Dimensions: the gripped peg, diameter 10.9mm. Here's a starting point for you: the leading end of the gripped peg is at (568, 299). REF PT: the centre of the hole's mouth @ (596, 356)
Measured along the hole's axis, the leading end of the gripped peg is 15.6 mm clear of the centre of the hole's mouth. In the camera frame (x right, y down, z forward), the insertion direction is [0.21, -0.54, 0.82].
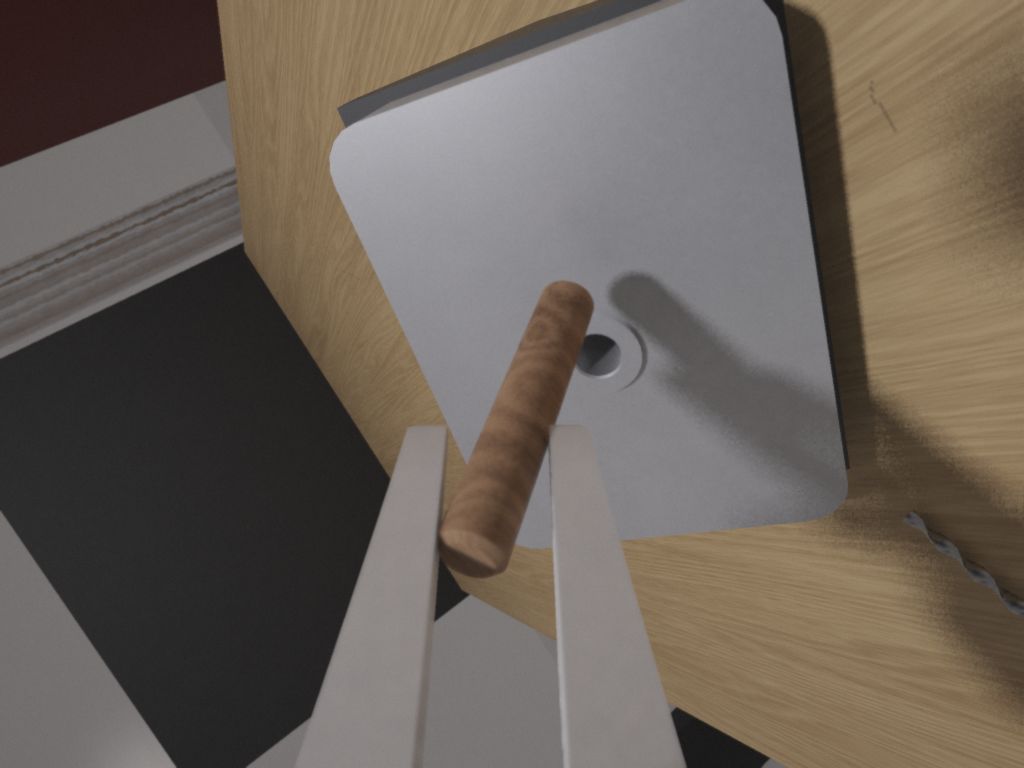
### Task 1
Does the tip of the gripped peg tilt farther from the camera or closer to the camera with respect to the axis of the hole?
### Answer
closer

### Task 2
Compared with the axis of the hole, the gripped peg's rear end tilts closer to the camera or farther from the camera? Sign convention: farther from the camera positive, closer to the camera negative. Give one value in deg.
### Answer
11.7

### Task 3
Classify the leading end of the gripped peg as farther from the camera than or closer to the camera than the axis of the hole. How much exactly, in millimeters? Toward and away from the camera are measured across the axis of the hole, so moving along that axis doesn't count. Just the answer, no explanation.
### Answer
closer, 20.6 mm

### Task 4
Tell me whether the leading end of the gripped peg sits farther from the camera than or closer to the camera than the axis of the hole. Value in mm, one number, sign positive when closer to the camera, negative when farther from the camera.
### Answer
20.6

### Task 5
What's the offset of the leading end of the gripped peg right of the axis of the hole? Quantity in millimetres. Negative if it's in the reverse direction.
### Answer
-8.9

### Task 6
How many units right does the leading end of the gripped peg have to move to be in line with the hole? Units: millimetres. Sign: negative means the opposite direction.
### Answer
8.9

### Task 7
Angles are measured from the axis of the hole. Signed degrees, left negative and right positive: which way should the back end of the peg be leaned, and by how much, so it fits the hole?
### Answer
+3.0°

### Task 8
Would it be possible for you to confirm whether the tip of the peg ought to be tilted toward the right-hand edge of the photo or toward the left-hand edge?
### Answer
It ought to be tilted toward the left-hand edge.

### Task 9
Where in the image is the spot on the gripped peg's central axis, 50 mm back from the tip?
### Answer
(492, 496)

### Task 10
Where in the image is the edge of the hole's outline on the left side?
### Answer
(573, 350)

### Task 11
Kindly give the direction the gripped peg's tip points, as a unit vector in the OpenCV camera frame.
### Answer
[0.28, -0.68, 0.68]

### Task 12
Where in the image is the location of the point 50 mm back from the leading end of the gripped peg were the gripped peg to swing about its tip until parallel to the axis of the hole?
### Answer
(518, 455)

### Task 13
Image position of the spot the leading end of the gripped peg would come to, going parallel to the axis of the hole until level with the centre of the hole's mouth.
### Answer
(578, 268)
